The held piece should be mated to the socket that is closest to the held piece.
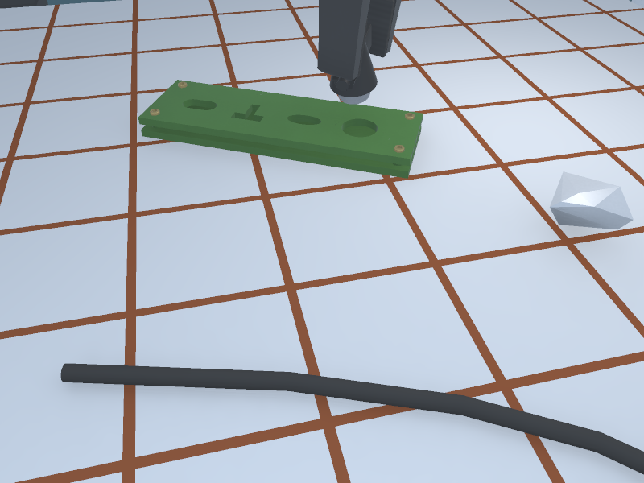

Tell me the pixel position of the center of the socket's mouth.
x=359, y=127
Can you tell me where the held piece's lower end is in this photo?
x=354, y=95
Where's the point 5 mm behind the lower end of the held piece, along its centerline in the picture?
x=353, y=85
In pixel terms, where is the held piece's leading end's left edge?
x=339, y=95
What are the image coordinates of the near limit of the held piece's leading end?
x=354, y=104
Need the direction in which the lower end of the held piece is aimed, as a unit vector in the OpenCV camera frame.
[0.10, 0.65, 0.75]
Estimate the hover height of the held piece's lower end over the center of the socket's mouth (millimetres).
12 mm
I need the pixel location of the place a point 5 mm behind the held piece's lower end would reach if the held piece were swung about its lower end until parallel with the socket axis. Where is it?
x=354, y=84
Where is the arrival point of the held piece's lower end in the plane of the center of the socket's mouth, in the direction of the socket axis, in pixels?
x=353, y=119
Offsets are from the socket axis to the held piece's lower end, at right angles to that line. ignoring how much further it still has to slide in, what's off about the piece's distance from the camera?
it's too far
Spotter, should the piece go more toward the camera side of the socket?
Yes
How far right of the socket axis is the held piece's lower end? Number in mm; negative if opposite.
-3
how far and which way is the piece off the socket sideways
3 mm left
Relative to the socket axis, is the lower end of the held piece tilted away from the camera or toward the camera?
away
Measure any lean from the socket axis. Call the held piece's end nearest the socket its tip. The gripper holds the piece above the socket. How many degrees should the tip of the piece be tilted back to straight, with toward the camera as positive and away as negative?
+9°
